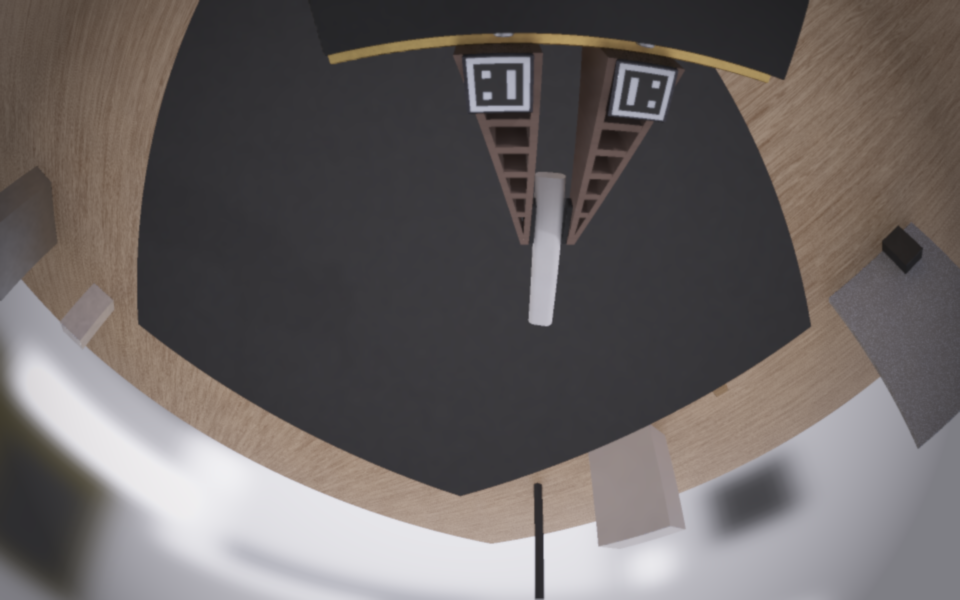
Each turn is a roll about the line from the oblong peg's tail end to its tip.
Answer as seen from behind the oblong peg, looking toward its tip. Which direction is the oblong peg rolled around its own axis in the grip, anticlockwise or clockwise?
Clockwise
